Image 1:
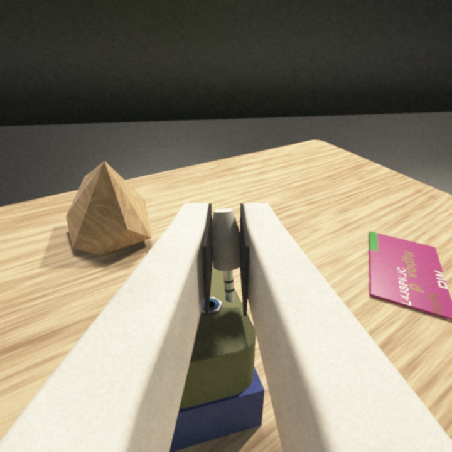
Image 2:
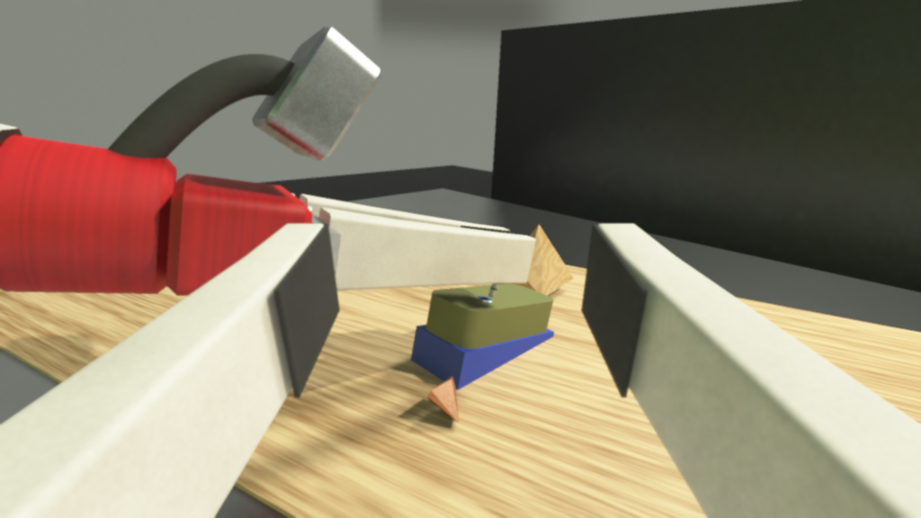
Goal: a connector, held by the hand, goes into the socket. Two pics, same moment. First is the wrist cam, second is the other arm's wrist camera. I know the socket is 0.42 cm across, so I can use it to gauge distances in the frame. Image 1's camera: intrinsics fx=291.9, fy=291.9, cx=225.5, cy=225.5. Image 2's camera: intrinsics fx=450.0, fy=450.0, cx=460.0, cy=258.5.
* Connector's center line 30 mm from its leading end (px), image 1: [224, 222]

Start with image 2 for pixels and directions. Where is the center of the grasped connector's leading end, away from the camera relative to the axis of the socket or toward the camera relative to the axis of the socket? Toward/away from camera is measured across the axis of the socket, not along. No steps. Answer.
Toward

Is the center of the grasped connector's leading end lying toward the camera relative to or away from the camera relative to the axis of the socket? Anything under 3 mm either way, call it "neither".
Toward
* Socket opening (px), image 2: [484, 298]

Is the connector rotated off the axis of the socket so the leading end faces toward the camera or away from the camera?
Toward

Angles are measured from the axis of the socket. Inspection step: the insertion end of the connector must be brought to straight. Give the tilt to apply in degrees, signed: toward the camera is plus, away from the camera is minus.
-11°
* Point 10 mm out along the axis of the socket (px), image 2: [488, 280]
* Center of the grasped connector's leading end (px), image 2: [490, 297]
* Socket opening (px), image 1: [209, 304]

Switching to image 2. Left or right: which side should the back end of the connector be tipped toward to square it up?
Left

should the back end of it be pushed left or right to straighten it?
left
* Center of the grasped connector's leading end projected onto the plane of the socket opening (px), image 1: [230, 307]
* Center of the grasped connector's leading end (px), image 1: [230, 300]
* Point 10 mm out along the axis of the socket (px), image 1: [209, 283]
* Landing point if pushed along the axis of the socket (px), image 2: [489, 303]

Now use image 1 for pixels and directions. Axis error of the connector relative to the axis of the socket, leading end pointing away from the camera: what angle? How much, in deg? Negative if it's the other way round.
-12
